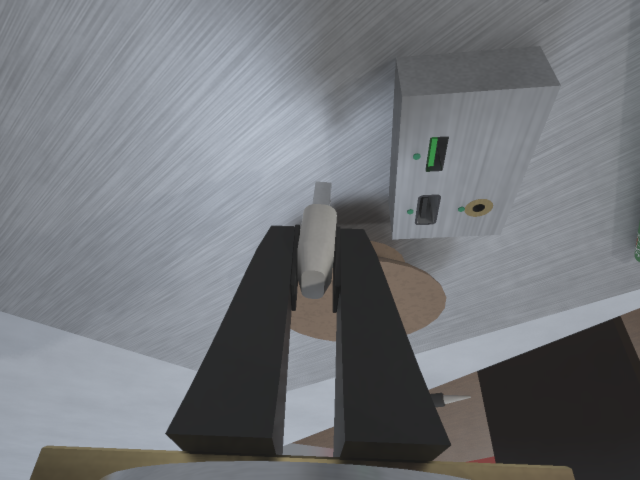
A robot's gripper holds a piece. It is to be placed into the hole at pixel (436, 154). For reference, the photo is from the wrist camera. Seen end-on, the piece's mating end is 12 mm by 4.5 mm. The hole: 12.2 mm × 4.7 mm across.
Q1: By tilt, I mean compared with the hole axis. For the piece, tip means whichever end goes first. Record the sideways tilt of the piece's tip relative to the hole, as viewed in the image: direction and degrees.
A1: Right, 2°
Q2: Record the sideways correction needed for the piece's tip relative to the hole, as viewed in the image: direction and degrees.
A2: Left, 2°
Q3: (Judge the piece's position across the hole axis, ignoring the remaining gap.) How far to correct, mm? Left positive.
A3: -31.7 mm
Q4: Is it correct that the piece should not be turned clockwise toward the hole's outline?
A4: Yes
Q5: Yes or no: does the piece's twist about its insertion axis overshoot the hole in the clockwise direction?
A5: Yes
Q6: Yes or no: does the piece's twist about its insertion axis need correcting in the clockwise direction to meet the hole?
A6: No
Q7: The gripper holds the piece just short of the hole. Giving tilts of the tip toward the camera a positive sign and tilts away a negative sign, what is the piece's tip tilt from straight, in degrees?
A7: -10°
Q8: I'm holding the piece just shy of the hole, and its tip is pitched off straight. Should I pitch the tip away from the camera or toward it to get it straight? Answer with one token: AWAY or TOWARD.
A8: TOWARD
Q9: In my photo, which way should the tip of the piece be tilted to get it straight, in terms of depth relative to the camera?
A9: Toward the camera
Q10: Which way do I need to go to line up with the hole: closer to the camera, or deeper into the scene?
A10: Closer to the camera.
